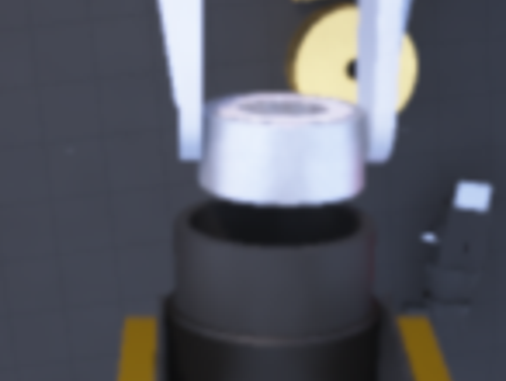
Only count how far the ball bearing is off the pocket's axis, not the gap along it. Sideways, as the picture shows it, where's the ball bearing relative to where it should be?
Too far right
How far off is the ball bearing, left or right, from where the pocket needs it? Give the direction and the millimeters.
1 mm right
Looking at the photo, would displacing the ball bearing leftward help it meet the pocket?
Yes
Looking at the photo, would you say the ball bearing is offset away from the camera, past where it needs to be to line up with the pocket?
Yes
